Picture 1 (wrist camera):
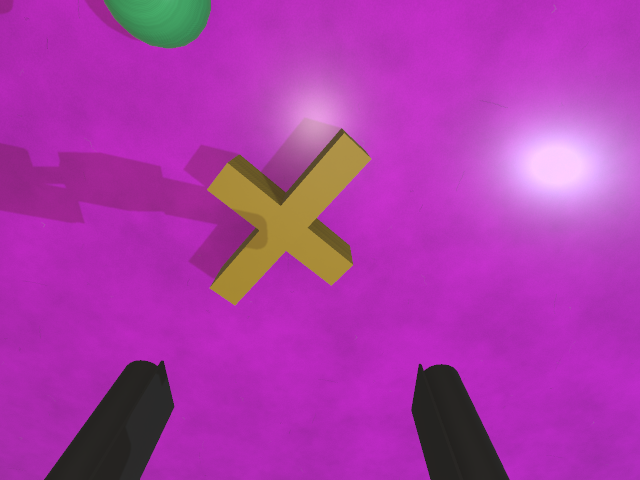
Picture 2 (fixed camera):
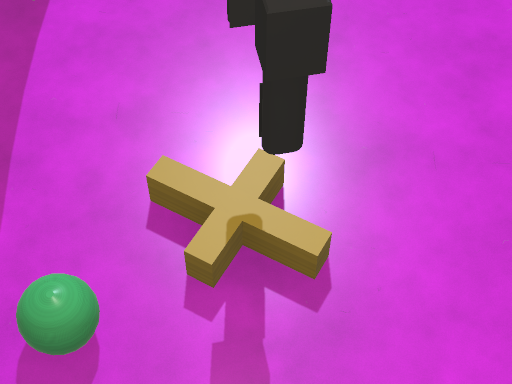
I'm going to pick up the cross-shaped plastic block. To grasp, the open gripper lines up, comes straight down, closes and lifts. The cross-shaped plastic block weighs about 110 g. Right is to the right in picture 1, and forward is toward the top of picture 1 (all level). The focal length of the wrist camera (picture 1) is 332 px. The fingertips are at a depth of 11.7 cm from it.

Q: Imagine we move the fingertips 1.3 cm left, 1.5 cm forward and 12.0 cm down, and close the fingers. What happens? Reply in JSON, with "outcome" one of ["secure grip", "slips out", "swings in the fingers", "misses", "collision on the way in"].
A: {"outcome": "secure grip"}
